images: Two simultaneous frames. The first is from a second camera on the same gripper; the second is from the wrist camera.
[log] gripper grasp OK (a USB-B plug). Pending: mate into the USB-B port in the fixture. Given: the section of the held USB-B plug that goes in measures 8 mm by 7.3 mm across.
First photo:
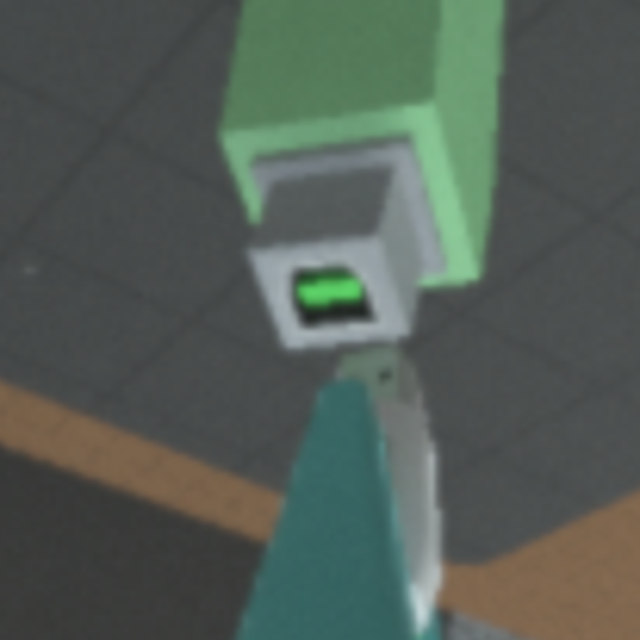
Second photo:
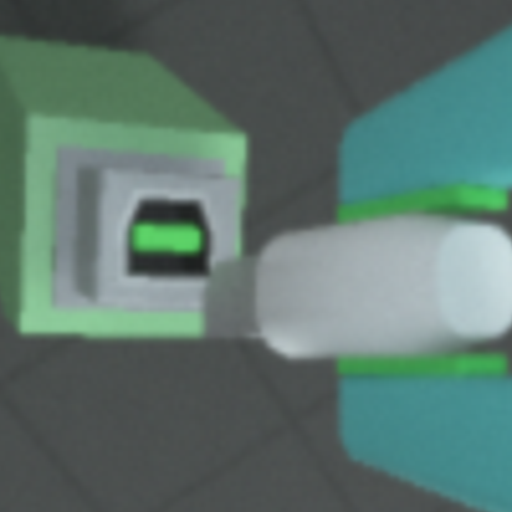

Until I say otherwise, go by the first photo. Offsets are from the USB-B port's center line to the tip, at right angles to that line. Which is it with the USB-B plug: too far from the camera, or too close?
Too far from the camera, 2.5 mm.
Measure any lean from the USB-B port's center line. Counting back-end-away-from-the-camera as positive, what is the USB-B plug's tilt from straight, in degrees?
-12 degrees
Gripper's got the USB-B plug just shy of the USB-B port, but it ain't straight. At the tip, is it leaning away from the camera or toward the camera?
Away
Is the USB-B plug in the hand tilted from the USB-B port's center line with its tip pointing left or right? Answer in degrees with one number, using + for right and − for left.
-6
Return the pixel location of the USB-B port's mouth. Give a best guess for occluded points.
(328, 296)
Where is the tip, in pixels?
(377, 379)
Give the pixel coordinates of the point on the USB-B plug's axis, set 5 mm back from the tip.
(377, 405)
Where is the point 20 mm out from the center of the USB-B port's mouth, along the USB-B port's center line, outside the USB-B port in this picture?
(292, 428)
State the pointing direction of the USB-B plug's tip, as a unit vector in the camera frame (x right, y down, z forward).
[0.00, -0.59, 0.81]
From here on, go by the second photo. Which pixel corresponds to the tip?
(239, 300)
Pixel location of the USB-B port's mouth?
(169, 238)
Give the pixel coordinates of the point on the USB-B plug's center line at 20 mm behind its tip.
(353, 291)
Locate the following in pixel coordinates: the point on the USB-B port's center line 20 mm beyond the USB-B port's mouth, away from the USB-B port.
(225, 250)
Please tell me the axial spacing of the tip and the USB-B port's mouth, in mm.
7.8
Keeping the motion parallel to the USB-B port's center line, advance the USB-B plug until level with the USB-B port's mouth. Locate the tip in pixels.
(217, 293)
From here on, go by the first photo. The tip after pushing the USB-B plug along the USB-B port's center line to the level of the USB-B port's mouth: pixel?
(388, 329)
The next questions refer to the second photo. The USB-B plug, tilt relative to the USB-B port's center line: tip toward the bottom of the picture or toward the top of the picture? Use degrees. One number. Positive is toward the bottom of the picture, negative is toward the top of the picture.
10
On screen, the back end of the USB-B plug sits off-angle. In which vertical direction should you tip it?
Down
